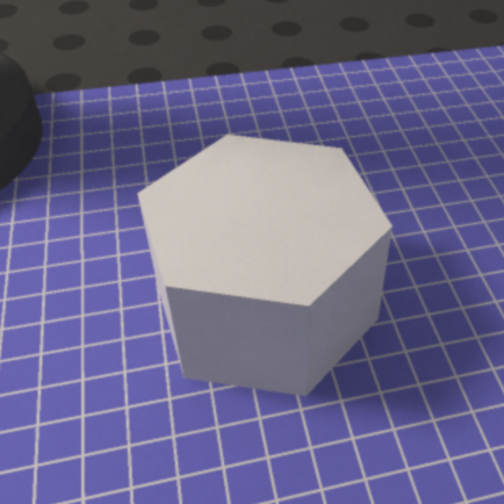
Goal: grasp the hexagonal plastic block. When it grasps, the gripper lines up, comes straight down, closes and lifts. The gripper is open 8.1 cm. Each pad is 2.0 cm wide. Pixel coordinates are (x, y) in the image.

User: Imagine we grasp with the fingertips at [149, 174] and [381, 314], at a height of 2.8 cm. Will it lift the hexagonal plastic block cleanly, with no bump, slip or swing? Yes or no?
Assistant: Yes
